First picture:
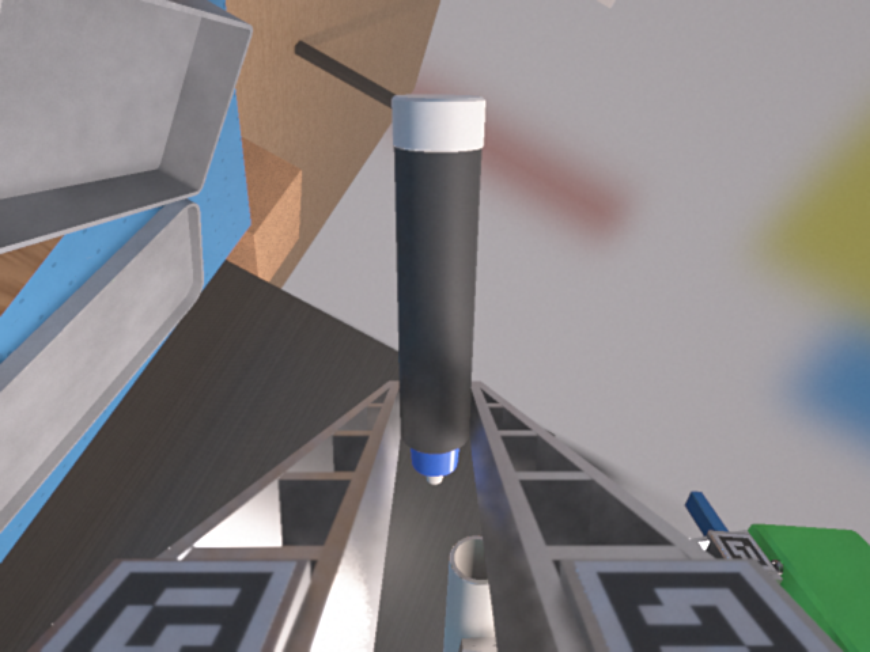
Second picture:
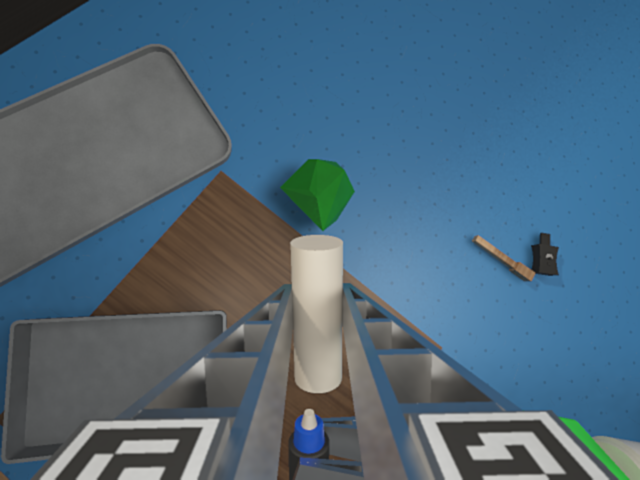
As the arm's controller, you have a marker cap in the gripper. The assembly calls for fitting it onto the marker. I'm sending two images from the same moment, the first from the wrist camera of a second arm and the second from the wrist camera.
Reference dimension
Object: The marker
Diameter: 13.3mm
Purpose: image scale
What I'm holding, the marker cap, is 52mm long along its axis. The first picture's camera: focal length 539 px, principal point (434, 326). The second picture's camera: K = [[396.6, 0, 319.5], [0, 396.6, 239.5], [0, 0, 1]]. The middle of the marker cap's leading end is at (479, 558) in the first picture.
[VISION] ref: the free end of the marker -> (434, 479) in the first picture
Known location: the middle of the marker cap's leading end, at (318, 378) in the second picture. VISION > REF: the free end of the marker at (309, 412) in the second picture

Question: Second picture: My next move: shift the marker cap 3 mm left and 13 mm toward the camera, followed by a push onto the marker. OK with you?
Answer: No. That move goes the wrong way. Move the marker cap 3 mm left and 13 mm away from the camera. Then slide it straight on.
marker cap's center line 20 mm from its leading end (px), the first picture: (474, 604)
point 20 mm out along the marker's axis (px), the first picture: (433, 533)
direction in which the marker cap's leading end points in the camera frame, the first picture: [0.03, -0.89, -0.45]
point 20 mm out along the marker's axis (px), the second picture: (309, 372)
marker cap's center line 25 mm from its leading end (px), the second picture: (317, 317)
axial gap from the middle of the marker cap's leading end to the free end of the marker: 27 mm
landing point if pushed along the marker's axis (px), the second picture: (317, 436)
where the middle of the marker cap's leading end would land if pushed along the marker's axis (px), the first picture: (483, 485)
